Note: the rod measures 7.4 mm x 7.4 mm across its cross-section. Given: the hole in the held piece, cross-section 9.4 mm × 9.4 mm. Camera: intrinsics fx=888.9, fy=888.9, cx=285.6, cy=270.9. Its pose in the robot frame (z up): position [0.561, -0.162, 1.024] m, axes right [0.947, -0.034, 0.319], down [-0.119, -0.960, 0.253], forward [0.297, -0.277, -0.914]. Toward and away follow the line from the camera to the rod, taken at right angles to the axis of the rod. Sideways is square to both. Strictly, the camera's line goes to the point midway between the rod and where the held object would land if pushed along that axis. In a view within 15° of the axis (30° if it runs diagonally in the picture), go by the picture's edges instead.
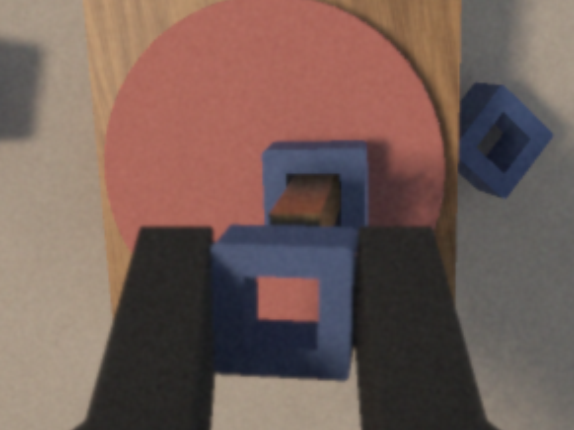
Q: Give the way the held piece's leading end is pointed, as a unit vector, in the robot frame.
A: [0.44, 0.00, -0.90]

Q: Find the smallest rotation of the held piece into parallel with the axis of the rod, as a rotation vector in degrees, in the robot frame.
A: [0, 0, 0]

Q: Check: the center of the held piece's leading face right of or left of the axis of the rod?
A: right

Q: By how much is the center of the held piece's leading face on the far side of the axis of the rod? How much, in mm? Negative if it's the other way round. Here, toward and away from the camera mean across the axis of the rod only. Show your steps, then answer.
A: Leading end at (291, 287), rod at (294, 238)
Gap along the axis ≈ 7.1 mm
Pushed straight on, it lands at (297, 273)
Its miss has a component of 30.2 px away from the camera
Scale that way ≈ 6.64 px/mm
Offset = 30.2 / 6.64 = 4.5 mm
So: 4.5

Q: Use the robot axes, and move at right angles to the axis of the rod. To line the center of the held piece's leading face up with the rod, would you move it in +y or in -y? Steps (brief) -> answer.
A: Move right ≈ -2.4 mm, along [0.81, -0.42, 0.40]
Move away from the camera ≈ -4.6 mm, along [-0.38, -0.91, -0.19]
y: -2.4 × -0.42 + -4.6 × -0.91 = 5.2 mm
So: +y

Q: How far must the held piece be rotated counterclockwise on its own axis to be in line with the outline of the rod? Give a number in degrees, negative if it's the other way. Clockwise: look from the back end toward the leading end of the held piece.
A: 2

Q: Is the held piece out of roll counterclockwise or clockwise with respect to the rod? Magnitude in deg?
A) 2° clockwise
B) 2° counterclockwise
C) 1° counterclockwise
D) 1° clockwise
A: A

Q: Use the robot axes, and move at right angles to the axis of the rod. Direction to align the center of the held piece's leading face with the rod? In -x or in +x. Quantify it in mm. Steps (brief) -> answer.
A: Move right ≈ -2.4 mm, along [0.81, -0.42, 0.40]
Move away from the camera ≈ -4.6 mm, along [-0.38, -0.91, -0.19]
x: -2.4 × 0.81 + -4.6 × -0.38 = -0.2 mm
So: -x, 0.2 mm

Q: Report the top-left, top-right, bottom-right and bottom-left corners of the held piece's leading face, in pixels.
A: (227, 223), (357, 227), (354, 350), (229, 344)

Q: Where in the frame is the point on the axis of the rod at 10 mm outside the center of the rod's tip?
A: (285, 257)

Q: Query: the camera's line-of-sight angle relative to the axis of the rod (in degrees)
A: 16°
